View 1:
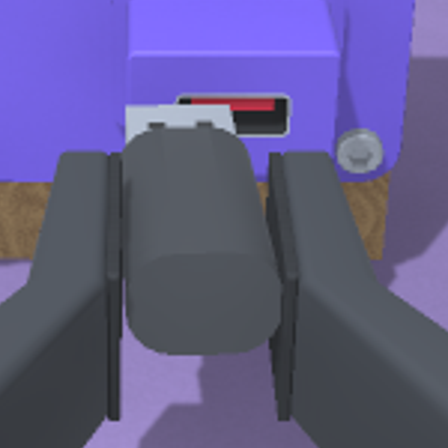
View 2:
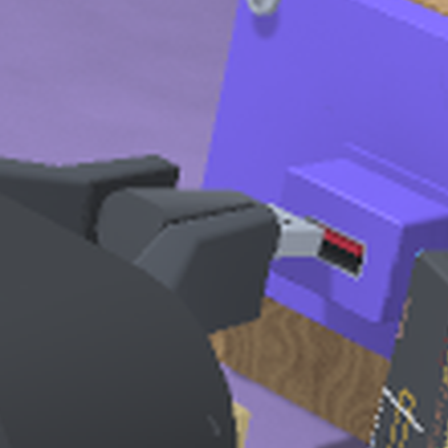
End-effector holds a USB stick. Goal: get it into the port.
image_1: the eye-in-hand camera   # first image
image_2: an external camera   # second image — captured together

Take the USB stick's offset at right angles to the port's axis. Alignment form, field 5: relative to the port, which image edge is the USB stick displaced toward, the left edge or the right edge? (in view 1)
Left edge
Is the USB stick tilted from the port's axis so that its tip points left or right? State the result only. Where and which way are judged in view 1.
Left
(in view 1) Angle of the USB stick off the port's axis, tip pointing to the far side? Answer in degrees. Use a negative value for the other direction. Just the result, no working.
9
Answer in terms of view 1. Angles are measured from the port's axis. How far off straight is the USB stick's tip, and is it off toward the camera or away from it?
9°, away from the camera
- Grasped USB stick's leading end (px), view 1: (177, 122)
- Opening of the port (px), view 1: (232, 115)
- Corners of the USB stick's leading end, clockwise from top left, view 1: (124, 104), (229, 103), (229, 139), (124, 141)
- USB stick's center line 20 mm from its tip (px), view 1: (189, 204)
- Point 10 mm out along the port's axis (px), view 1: (238, 165)
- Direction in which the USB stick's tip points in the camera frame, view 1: [-0.04, -0.29, 0.96]
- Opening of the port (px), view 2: (332, 246)
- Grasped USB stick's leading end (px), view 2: (292, 229)
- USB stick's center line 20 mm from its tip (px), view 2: (213, 230)
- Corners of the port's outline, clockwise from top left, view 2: (305, 215), (365, 245), (358, 277), (298, 246)
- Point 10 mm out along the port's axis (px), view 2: (289, 255)
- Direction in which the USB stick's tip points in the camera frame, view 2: [0.66, -0.12, 0.74]
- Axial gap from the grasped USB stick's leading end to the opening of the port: 2 mm
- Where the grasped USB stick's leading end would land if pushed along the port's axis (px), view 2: (302, 227)
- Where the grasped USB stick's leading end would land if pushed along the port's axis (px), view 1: (176, 111)
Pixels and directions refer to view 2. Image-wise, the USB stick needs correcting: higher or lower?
Lower
